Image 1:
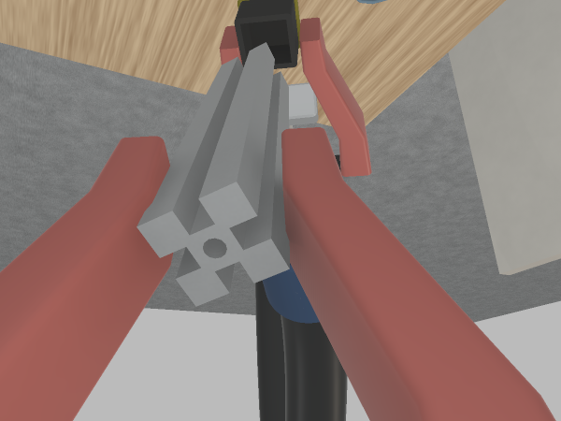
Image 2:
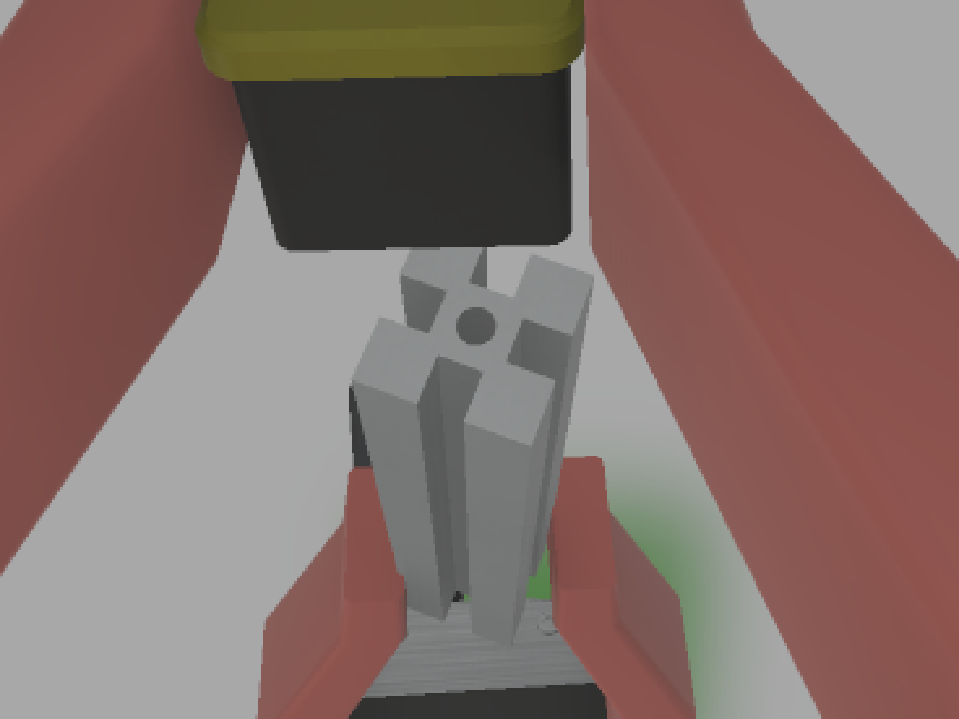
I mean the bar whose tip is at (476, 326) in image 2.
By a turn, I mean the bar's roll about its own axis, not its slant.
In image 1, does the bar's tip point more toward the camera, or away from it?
away
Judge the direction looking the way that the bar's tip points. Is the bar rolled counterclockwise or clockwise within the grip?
counterclockwise
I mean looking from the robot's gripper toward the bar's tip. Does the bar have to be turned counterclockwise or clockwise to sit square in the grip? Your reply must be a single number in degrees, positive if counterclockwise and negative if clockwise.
-23
